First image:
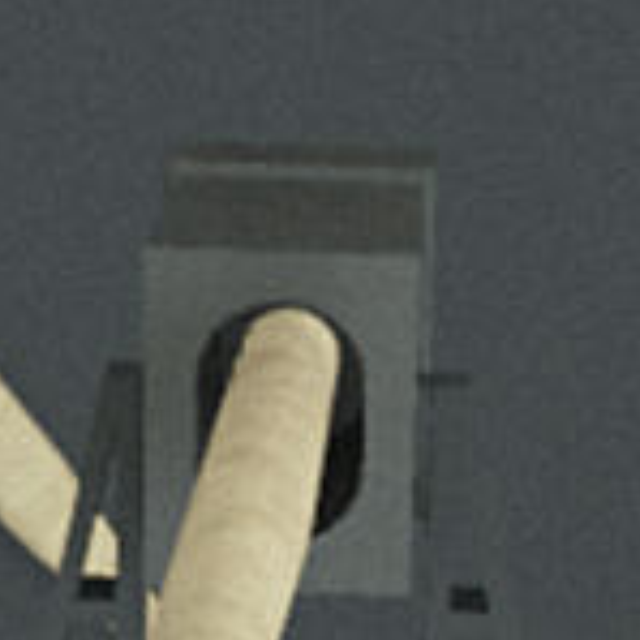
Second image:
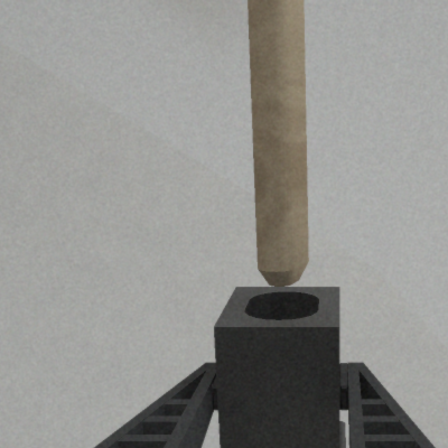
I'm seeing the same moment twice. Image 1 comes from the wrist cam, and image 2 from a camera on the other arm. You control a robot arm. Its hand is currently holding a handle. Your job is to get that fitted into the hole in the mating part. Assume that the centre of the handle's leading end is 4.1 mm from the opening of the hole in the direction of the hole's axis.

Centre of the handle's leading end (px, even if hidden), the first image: (279, 386)
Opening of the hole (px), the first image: (280, 424)
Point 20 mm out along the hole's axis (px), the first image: (268, 485)
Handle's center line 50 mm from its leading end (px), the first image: (240, 540)
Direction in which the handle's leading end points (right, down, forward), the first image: [-0.01, -0.28, 0.96]
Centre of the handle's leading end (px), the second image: (284, 282)
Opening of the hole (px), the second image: (282, 304)
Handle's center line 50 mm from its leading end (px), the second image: (277, 47)
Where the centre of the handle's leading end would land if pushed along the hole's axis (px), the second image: (284, 299)
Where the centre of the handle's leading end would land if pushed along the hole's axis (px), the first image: (281, 375)
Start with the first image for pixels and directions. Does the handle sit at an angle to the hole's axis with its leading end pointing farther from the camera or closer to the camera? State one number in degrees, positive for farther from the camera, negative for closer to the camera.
1
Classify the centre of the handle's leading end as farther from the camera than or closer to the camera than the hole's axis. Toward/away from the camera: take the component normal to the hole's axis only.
Closer
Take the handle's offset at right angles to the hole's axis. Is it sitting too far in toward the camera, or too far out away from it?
Too far in toward the camera
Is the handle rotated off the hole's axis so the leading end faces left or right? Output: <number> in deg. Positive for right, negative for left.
1
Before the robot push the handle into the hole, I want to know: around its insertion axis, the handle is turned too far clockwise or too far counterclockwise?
Too far clockwise
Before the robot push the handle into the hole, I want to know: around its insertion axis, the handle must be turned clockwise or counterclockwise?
Counterclockwise
